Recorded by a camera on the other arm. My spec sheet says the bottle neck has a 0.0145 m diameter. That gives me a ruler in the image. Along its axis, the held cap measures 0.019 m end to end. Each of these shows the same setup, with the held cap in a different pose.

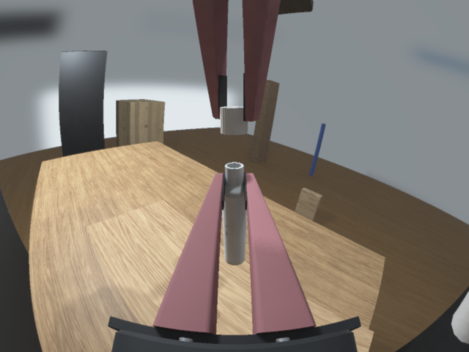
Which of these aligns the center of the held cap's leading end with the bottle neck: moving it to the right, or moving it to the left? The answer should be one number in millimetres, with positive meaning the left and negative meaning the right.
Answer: 0.0
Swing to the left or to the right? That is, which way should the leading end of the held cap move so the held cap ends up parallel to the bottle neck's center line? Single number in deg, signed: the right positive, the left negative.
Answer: 0

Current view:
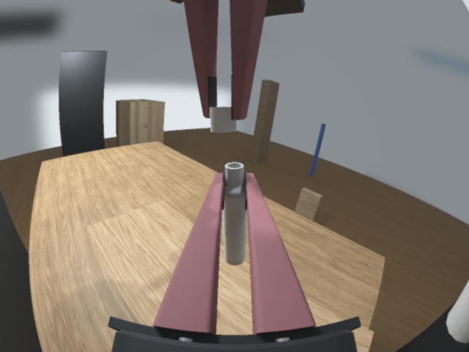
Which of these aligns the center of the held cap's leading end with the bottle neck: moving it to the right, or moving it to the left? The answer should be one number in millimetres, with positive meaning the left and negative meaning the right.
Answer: -7.9
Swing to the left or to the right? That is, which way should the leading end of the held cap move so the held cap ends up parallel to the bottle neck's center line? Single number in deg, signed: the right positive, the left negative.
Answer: -1

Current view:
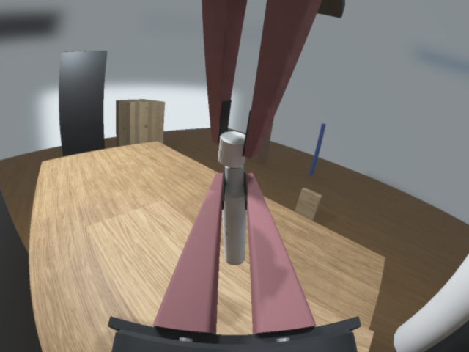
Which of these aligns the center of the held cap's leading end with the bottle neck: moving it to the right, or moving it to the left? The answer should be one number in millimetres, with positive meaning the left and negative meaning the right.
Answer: -2.2
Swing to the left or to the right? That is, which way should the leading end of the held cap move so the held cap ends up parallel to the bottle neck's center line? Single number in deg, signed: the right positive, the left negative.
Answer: +7

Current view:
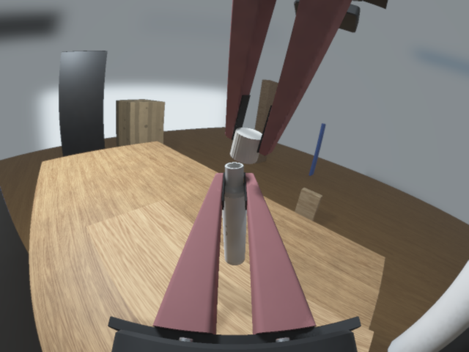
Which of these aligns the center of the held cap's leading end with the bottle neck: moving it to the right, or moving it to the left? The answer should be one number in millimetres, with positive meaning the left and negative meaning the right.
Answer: +7.0
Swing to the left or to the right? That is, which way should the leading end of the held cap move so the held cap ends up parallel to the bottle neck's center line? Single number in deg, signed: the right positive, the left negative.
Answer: +13
